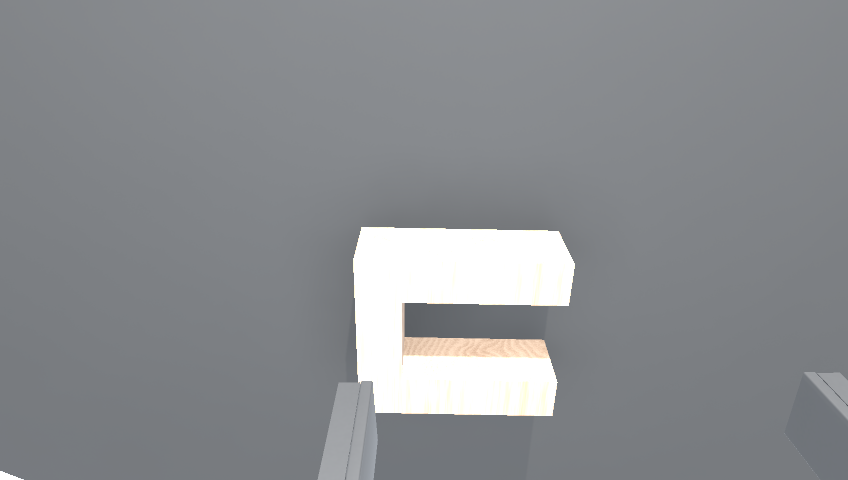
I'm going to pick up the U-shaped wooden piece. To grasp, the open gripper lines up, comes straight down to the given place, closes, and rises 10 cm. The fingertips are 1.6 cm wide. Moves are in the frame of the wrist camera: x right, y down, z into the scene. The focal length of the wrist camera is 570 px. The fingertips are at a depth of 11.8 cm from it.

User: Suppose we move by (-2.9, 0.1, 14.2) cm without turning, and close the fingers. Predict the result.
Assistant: It's held firmly, and lifts cleanly.

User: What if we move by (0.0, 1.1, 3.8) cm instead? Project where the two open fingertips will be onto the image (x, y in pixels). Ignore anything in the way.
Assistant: (387, 408) and (702, 402)

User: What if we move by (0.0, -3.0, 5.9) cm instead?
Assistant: (391, 256) and (668, 249)

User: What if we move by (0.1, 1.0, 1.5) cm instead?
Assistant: (386, 433) and (755, 426)

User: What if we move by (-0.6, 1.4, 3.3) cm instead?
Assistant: (363, 426) and (687, 420)

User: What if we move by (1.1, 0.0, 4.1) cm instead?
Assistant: (428, 366) and (737, 360)

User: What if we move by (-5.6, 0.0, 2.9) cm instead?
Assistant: (170, 376) and (502, 370)
